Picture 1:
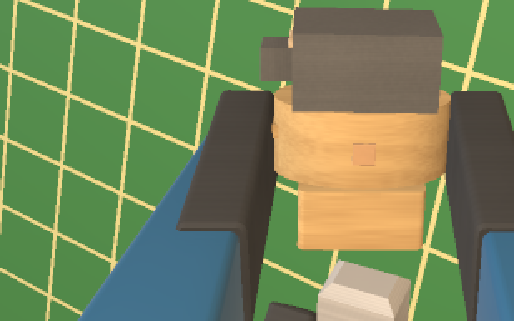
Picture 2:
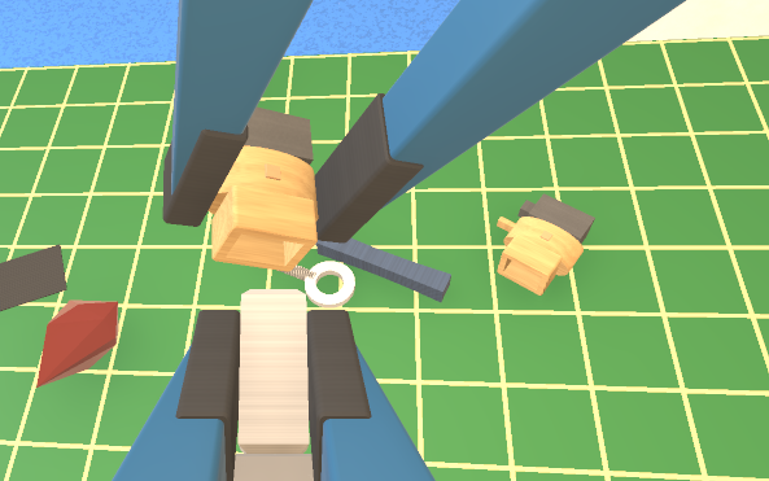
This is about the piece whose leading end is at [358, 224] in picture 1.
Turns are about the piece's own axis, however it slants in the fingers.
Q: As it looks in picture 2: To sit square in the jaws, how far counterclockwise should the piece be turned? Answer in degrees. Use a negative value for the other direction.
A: 2.7
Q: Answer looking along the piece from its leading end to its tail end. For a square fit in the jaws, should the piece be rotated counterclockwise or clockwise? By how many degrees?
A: 2.7° counterclockwise
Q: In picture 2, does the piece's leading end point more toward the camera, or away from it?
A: Toward
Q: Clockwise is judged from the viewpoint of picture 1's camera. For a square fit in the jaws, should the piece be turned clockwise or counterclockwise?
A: Clockwise
